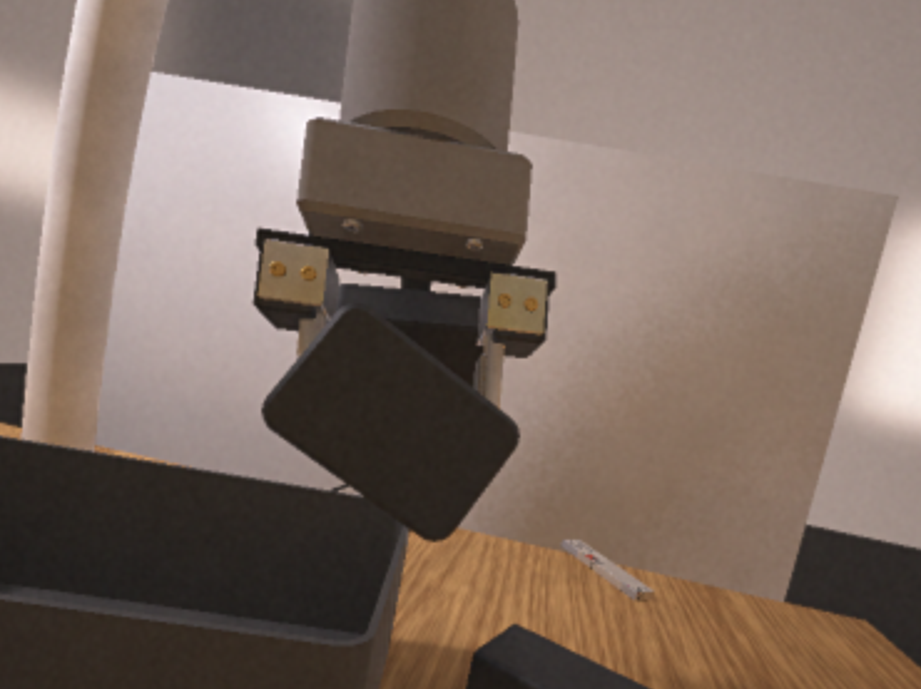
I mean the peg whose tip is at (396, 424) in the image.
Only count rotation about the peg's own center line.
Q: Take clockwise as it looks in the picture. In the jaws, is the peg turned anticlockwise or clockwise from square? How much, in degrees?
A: clockwise, 32°

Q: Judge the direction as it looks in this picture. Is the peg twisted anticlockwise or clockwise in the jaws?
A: clockwise
